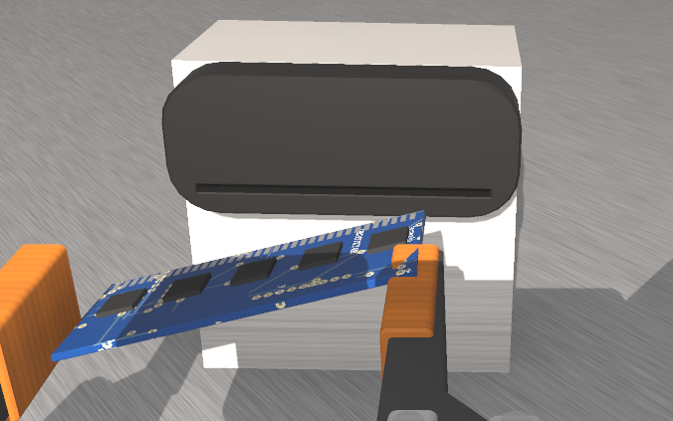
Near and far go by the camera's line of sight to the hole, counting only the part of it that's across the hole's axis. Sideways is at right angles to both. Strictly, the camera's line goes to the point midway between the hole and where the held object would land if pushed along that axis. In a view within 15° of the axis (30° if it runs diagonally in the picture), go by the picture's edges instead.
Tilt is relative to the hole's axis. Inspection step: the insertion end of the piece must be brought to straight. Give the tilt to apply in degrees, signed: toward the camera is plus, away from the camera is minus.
4°

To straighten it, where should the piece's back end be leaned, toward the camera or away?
It should be leaned away from the camera.

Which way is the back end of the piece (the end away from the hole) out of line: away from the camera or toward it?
Toward it

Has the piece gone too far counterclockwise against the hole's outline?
Yes

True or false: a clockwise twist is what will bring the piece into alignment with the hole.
True

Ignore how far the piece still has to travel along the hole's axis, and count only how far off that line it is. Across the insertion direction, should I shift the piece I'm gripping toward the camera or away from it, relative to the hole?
I should shift it toward the camera.

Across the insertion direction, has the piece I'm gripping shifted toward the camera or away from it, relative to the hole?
It has shifted away from the camera.

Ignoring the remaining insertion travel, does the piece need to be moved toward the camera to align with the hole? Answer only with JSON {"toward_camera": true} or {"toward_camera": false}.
{"toward_camera": true}

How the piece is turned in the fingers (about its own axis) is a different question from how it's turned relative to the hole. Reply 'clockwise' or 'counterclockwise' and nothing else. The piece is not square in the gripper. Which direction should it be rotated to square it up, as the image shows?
clockwise

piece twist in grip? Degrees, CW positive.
-14°

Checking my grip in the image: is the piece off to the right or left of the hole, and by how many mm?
Left, 11.1 mm

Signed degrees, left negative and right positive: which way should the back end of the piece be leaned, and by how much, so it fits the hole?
+2°

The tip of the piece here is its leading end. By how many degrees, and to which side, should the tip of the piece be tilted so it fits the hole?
2° to the left

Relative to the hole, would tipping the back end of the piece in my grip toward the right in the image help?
Yes
